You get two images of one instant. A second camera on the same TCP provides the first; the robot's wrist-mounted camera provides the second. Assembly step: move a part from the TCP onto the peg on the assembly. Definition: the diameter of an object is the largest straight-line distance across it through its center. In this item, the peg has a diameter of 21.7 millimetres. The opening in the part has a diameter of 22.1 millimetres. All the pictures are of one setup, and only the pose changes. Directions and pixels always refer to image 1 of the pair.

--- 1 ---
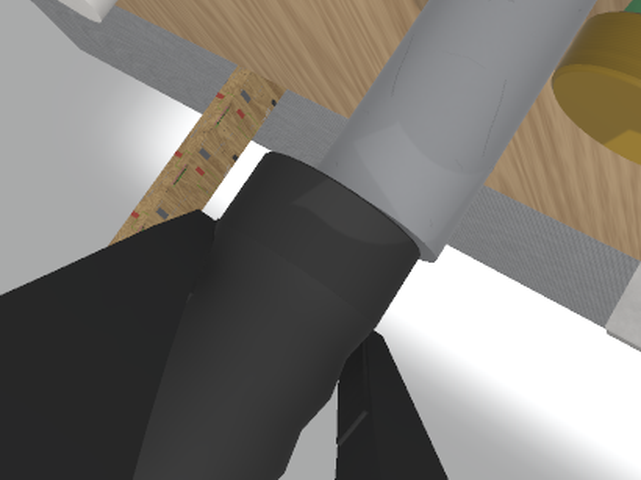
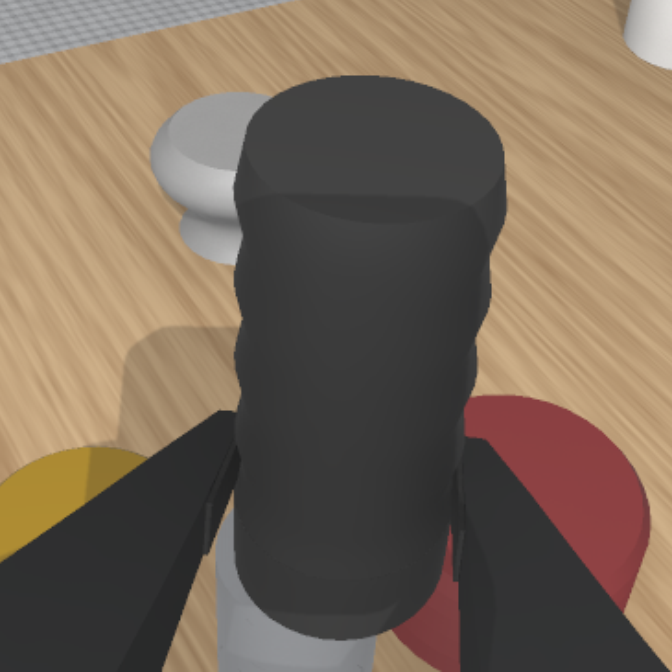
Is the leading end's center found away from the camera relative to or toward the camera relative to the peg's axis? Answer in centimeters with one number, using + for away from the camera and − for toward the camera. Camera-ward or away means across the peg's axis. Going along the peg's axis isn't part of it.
-0.08
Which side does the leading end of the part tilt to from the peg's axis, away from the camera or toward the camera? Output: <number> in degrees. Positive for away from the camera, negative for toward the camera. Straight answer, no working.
0.0

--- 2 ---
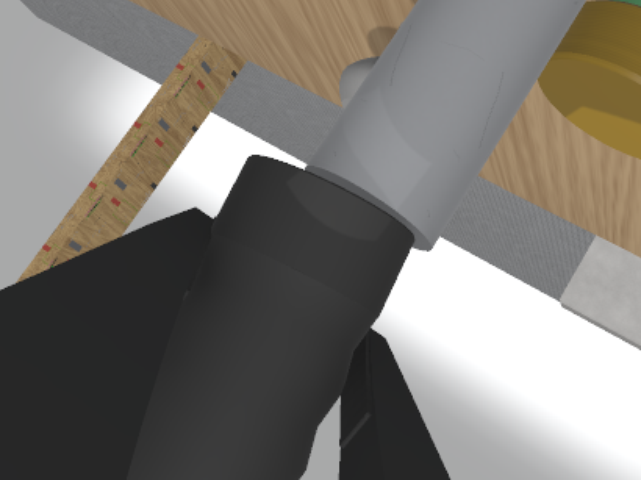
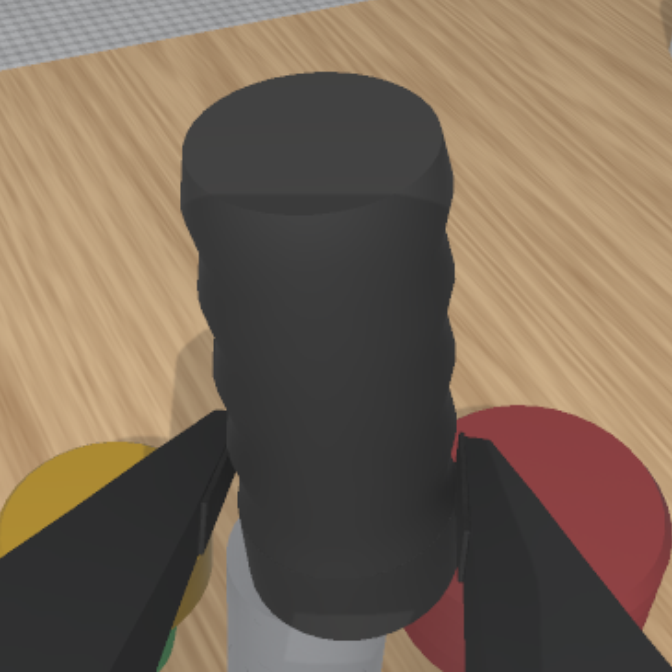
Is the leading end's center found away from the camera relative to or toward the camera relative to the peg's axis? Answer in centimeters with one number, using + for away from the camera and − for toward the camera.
-0.14
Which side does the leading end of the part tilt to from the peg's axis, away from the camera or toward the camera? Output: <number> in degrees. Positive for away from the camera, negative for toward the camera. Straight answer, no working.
-1.7

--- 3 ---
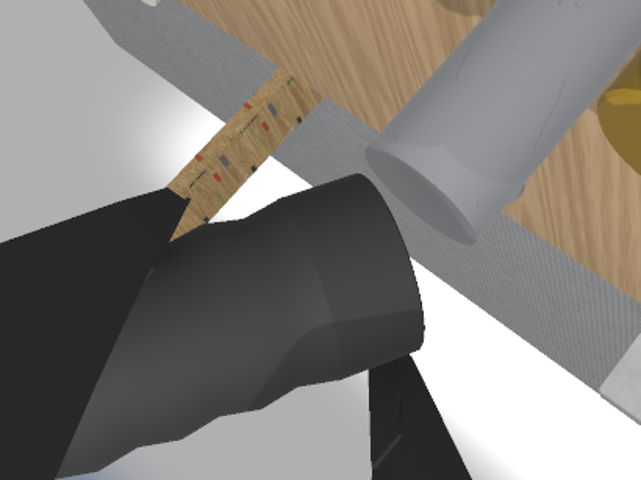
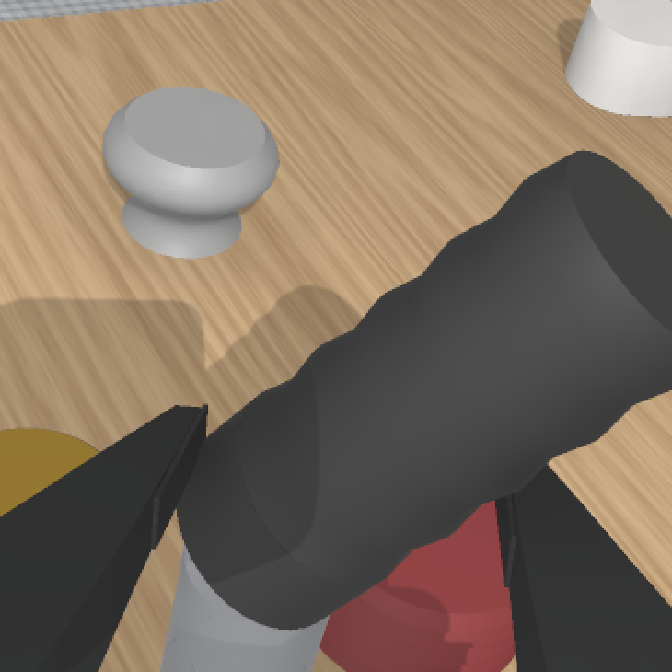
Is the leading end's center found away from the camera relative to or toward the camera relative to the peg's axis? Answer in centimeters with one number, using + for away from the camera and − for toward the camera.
-0.45
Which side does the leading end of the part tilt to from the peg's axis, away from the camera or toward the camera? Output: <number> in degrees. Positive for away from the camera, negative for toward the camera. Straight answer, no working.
5.3

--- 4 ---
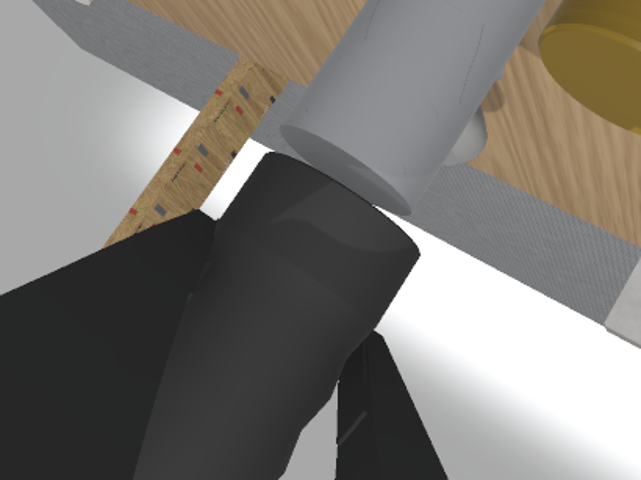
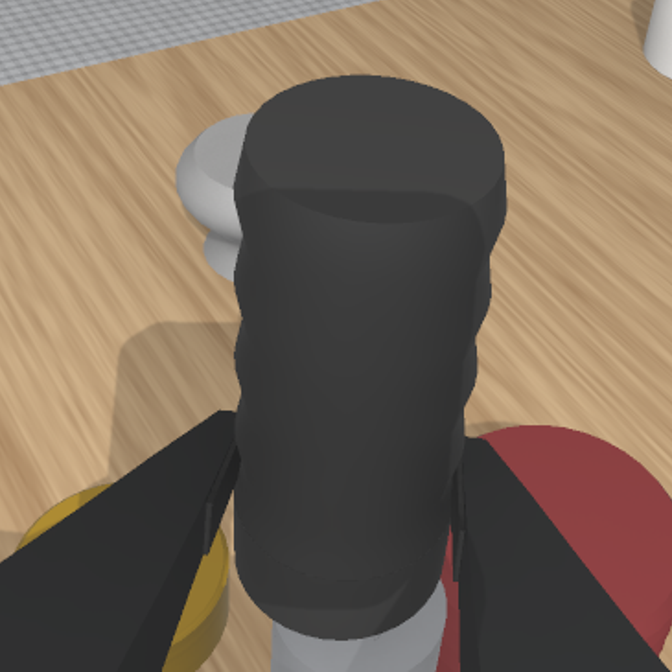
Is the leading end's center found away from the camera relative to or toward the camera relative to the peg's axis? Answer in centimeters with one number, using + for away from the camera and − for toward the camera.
0.60
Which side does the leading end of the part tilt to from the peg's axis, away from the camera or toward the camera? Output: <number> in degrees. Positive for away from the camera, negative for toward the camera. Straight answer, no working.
0.0

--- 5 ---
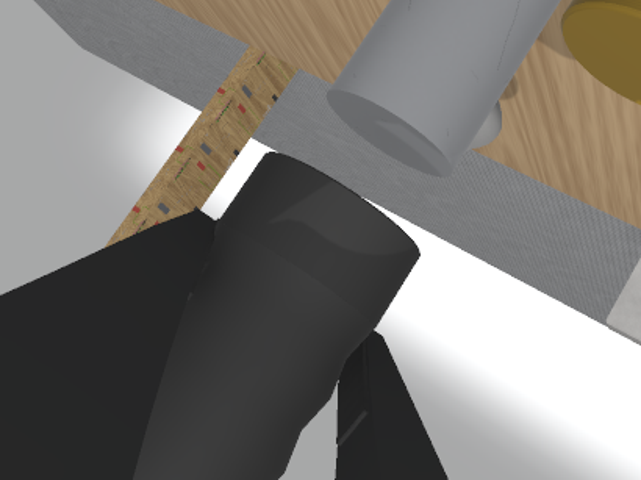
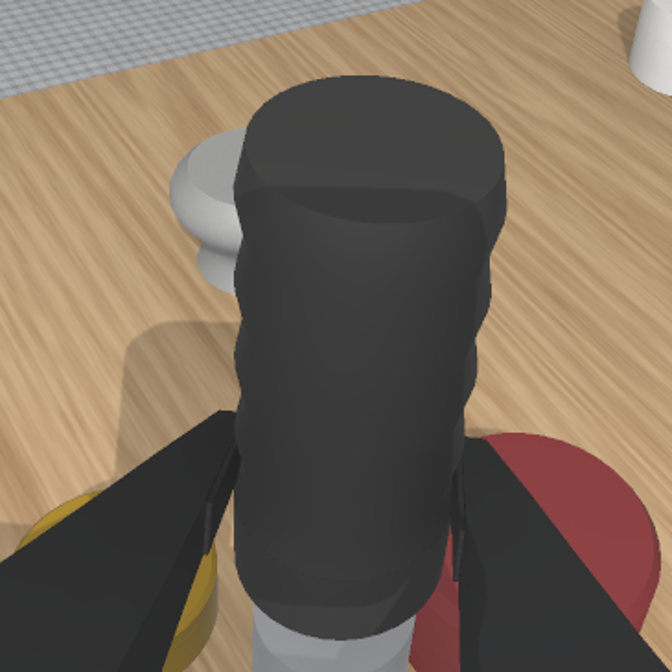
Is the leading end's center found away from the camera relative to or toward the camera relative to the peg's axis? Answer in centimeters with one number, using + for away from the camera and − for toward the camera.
0.00
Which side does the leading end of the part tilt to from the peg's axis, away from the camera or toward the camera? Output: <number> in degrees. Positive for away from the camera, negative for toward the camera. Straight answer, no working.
0.0

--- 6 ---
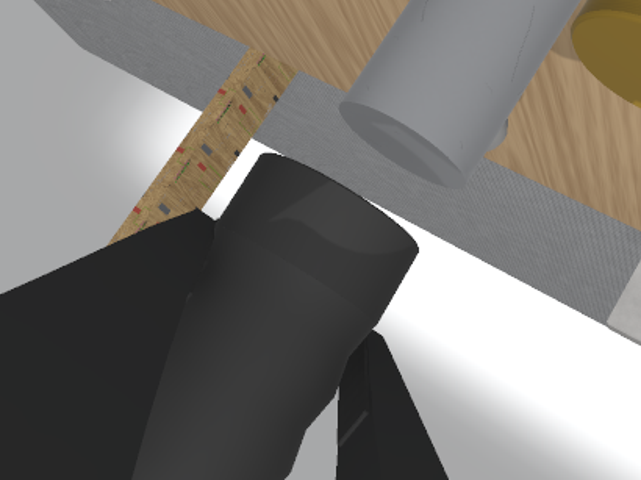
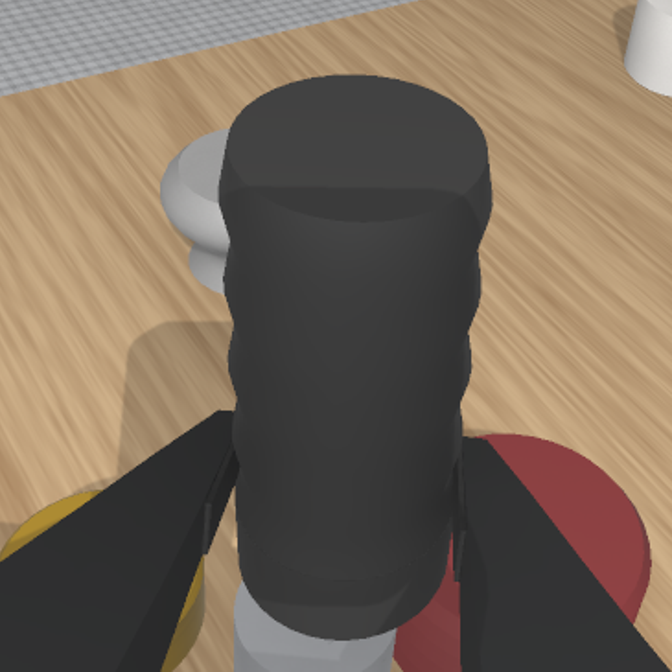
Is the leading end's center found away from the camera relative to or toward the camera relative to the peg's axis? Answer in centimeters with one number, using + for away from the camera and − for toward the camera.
0.07
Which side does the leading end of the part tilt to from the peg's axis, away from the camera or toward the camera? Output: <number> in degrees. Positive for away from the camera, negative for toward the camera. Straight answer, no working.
-0.3
